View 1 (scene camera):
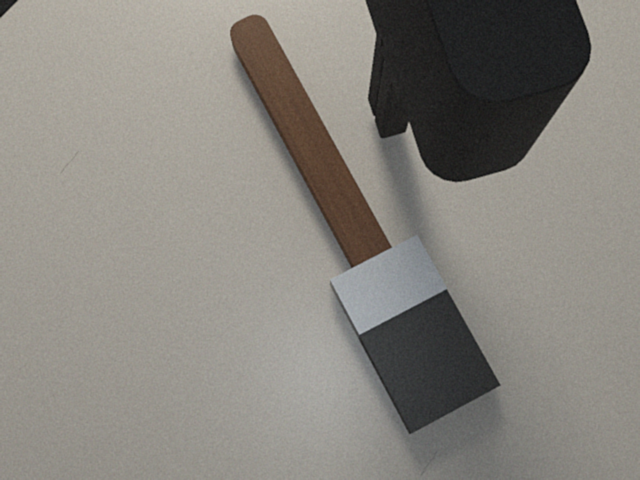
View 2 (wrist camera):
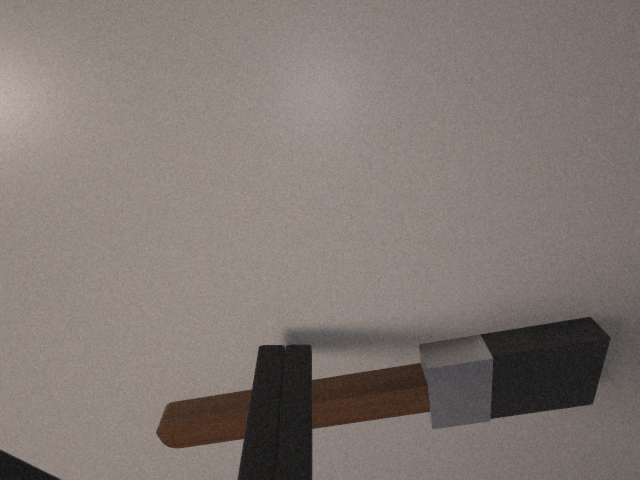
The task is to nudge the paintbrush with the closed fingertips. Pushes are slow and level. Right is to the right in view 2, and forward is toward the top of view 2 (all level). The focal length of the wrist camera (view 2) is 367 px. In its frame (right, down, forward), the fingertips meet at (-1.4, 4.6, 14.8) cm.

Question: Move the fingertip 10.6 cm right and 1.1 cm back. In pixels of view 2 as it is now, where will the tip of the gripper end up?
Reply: (537, 368)

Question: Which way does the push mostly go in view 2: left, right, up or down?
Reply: right

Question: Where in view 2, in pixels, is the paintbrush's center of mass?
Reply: (409, 390)

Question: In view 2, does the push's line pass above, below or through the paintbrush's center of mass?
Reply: Above it

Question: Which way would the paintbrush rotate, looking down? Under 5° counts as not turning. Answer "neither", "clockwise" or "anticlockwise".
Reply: clockwise

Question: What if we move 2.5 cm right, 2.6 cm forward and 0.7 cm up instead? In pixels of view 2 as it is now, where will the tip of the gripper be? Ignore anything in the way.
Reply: (352, 314)

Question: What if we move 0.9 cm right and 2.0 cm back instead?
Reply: (308, 386)

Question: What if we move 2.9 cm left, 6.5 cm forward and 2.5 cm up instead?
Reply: (153, 250)

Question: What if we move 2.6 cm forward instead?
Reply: (282, 303)
